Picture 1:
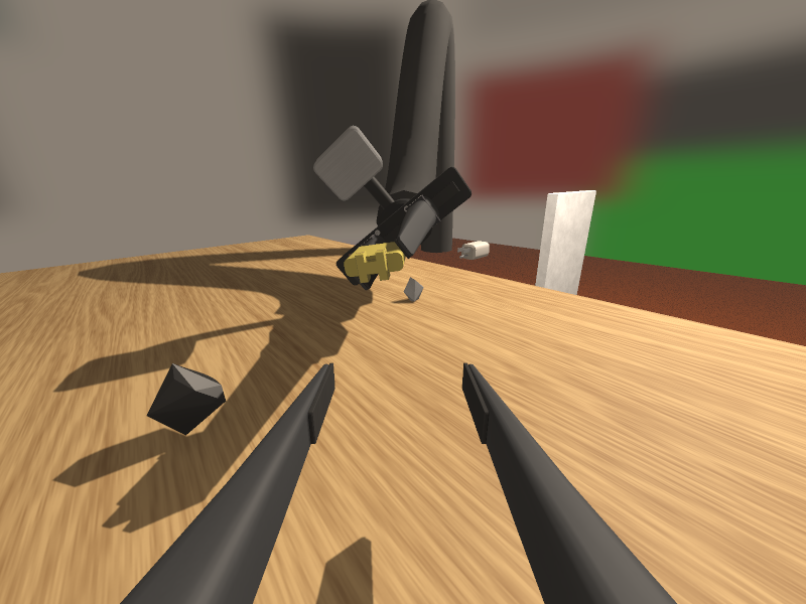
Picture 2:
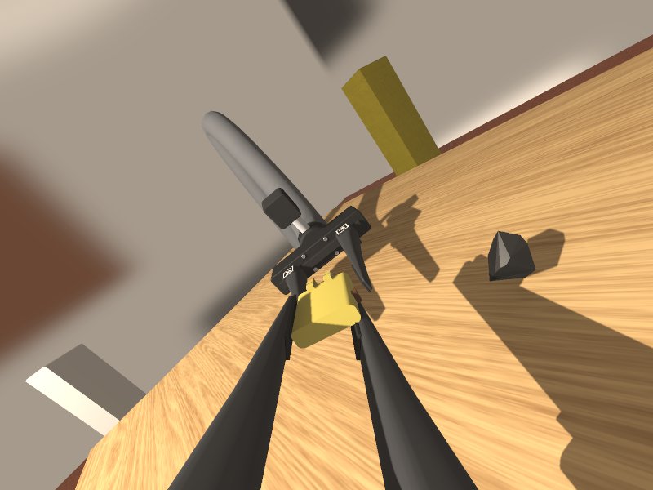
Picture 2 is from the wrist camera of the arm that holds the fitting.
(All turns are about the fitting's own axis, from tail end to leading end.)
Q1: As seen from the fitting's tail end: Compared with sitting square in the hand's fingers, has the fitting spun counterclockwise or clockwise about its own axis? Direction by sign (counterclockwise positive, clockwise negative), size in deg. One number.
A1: 30
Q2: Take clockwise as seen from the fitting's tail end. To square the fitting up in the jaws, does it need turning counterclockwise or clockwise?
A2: clockwise
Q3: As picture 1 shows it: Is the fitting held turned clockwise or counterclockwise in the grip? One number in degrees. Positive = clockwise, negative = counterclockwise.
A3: 30
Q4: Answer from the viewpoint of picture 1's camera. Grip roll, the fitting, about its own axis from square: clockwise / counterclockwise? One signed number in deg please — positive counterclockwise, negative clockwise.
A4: -30
